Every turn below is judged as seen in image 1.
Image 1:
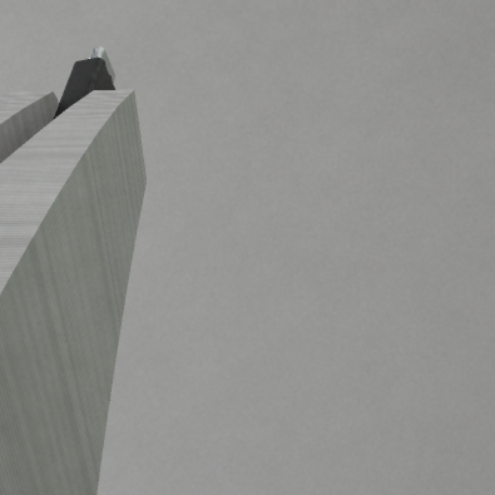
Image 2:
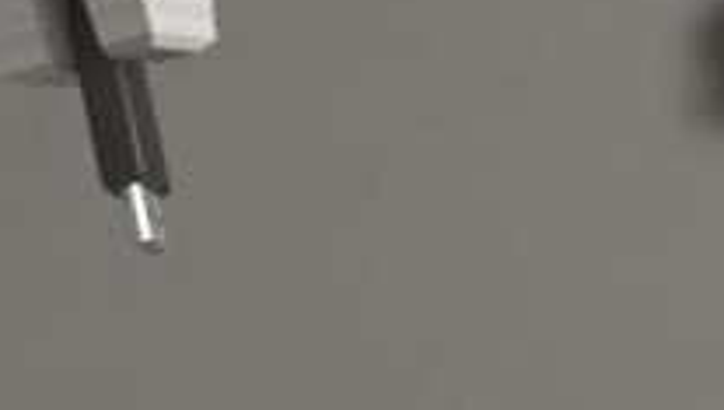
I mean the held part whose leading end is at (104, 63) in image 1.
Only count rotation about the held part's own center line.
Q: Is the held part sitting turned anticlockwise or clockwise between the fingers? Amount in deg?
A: 9 degrees anticlockwise
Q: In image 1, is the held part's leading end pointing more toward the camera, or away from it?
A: away
